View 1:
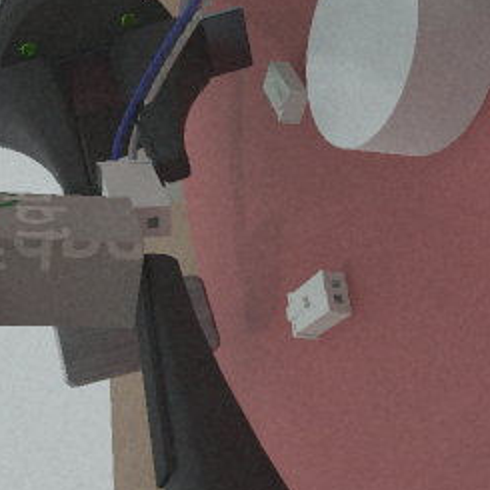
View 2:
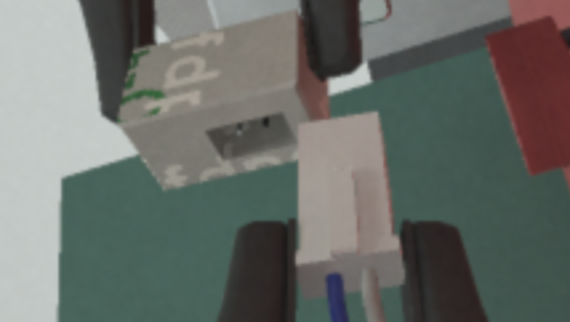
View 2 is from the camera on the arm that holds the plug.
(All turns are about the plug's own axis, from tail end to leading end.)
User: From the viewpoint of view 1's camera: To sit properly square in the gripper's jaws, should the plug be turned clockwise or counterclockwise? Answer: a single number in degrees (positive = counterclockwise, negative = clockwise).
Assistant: 13.5
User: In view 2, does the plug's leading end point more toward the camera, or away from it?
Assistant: Away
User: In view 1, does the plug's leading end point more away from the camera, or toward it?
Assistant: Toward
